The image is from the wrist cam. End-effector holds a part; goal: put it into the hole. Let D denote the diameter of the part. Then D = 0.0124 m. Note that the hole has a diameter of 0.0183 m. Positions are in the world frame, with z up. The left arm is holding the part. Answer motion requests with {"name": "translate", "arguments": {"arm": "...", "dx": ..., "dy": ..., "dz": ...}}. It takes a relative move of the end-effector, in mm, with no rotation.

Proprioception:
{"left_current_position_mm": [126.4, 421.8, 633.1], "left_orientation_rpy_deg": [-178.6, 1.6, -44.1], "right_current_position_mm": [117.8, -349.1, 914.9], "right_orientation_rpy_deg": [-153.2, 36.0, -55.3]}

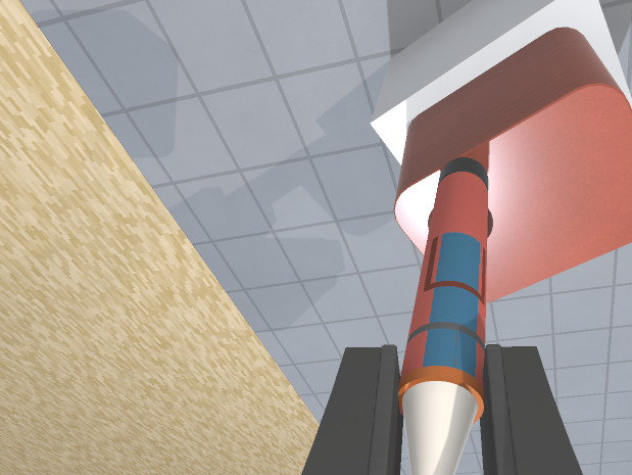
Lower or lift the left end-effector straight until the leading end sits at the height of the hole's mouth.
{"name": "translate", "arguments": {"arm": "left", "dx": 0.0, "dy": 0.0, "dz": -2.0}}
